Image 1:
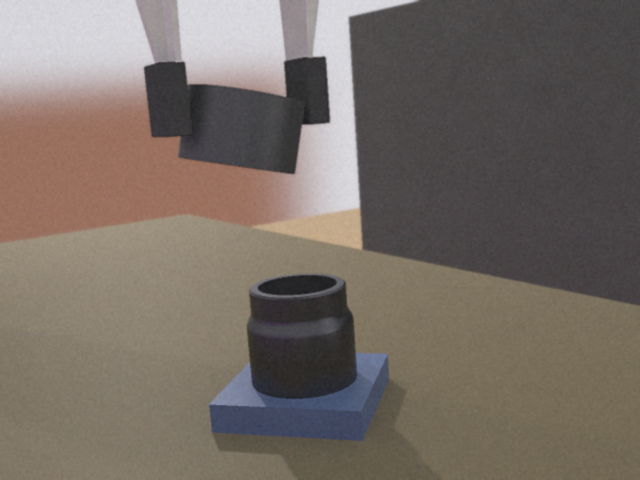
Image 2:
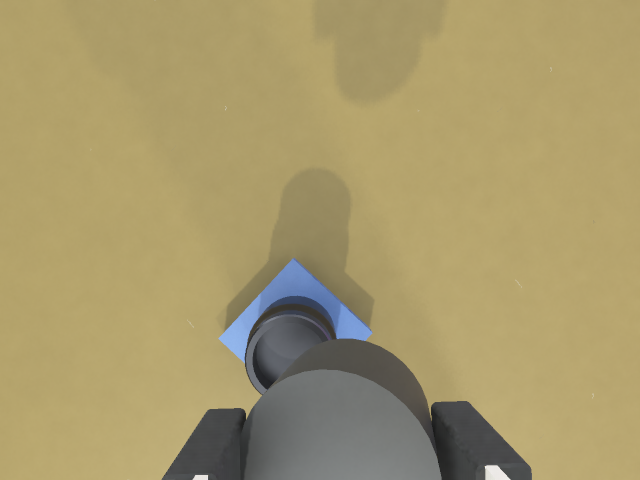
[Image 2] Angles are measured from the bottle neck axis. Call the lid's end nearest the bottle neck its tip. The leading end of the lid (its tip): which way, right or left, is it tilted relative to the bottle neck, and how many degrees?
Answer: Right, 13.5°
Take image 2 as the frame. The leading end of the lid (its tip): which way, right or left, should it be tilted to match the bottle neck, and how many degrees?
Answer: Left, 13.5°
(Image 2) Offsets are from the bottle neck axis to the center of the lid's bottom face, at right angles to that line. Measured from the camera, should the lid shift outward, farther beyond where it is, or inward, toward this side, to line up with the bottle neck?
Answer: Outward
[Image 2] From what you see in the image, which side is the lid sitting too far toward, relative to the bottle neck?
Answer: The right
